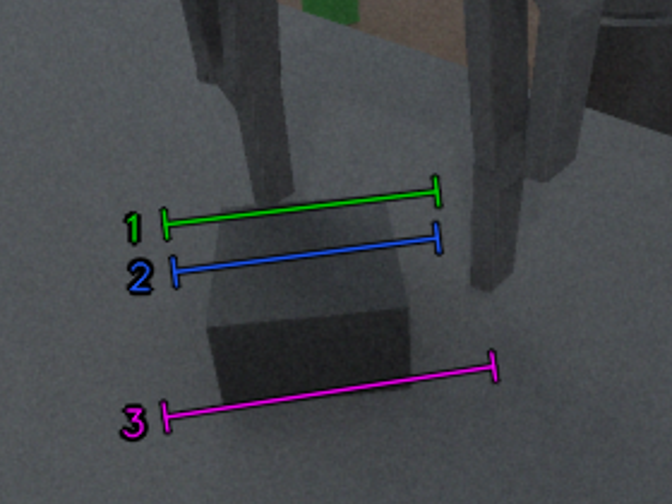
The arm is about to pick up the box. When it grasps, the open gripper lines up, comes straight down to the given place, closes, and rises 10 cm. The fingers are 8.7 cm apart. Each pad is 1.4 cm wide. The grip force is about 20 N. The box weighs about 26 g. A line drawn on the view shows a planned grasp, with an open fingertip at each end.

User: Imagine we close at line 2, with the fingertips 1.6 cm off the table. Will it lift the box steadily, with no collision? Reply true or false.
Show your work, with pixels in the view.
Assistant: Open fingertips: [174, 271] and [437, 237]
Way in: clear.
The fingers overlap it by 1.4 cm from their tips.
Width at the pads: 5.5 cm
Once gripped, the pads press on it head-on.
Weight: about 26 g
Center of mass: [310, 293], 2.0 cm horizontally from the middle of where it's gripped
The pads can hold that.
Answer: true
